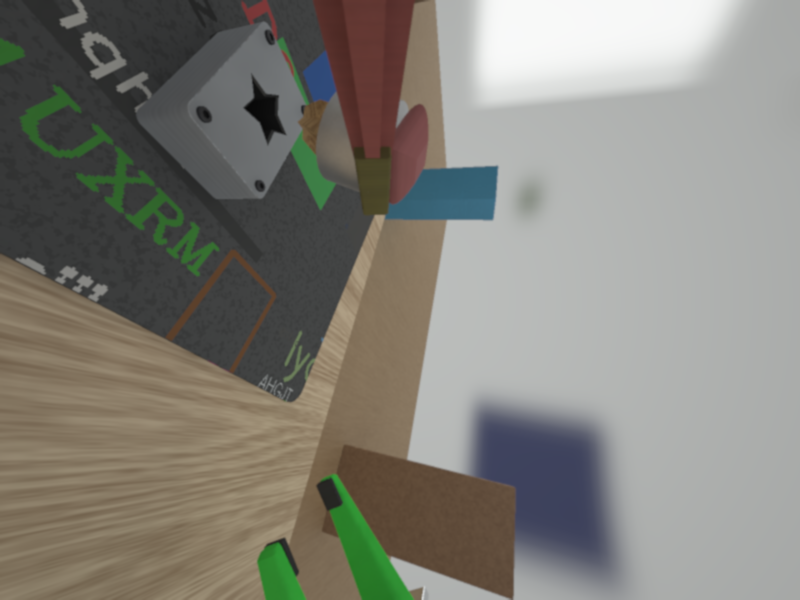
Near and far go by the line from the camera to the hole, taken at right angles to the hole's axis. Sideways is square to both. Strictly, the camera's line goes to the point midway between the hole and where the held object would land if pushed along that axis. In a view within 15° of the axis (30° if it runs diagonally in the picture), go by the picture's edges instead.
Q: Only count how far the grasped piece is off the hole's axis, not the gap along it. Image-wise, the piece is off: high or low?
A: Low
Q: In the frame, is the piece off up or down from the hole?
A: down
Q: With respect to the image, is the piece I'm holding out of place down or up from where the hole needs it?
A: down
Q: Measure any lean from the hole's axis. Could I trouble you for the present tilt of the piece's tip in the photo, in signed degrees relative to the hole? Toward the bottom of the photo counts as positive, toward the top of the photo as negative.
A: -18.5°
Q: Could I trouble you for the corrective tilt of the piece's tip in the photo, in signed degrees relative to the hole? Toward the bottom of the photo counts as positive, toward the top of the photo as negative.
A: +18.5°
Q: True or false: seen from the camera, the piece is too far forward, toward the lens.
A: True
